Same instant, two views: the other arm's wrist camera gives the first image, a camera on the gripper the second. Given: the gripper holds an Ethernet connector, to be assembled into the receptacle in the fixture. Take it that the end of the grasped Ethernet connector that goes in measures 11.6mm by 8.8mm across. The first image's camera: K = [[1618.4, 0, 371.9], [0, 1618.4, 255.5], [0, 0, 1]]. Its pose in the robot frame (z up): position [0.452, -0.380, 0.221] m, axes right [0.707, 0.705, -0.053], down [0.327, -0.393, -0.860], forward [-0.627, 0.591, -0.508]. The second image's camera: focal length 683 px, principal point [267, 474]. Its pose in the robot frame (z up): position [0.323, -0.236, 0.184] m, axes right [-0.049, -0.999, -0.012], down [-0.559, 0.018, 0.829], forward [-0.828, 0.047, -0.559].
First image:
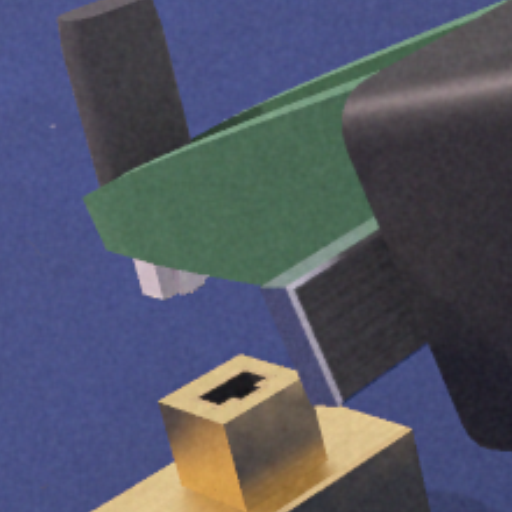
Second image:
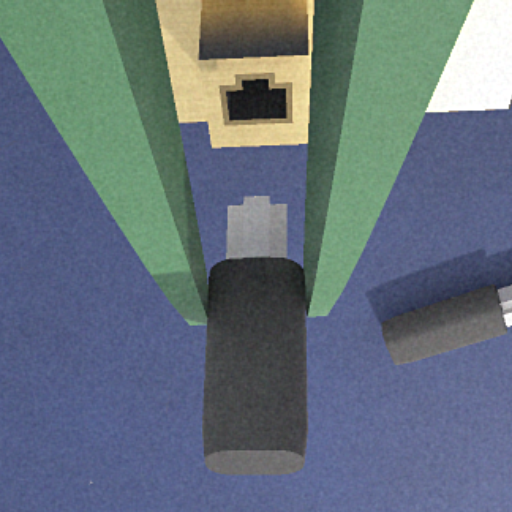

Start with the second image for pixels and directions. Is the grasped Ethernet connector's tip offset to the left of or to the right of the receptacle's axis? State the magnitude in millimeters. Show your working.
Tip at [258, 215], receptacle at [256, 104]
Gap along the axis ≈ 19.6 mm
Pushed straight in, it lands at [258, 143]
Its miss has a component of 2.0 px to the right
Scale that way ≈ 4.83 px/mm
Offset = 2.0 / 4.83 = 0.4 mm
=> Right, 0.4 mm

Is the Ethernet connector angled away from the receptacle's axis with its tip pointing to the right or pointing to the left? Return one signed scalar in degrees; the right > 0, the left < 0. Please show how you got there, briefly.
Tip at [258, 215]
50 mm back along its center line: [255, 439]
If it were straight, that would be at [256, 439]
The difference has a component of 1.2 px to the left
At about 5.71 px/mm, that's 1.2 / 5.71 = 0.2 mm
Its back end leans asin(0.2 / 50) = 0° that way
=> 0

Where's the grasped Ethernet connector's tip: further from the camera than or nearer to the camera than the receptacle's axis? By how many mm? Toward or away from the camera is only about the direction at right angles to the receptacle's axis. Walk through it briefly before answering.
The second image: tip at [258, 215], receptacle at [256, 104]
The first image: tip at [177, 285], receptacle at [232, 387]
Let g be the gap along the axis, d the offset away from the second image's camera, and s the offset to the right in the second image
s ≈ 0.4 mm
In the second image it looks 19.8 mm out along the axis: 0.64 g + 0.77 d = 19.8
In the first image it looks 21.2 mm out along the axis: 0.91 g + 0.37 d - 0.2 s = 21.2
Solving: g = 19.5 mm, d = 9.5 mm
=> Further, 9.5 mm
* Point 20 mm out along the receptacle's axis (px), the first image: [207, 292]
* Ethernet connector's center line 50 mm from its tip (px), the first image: [110, 29]
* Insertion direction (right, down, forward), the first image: [0.20, 0.91, 0.37]
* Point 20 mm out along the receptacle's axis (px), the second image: [256, 181]
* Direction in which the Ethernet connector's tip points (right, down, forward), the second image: [0.01, -0.93, 0.37]
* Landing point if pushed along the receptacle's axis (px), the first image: [202, 377]
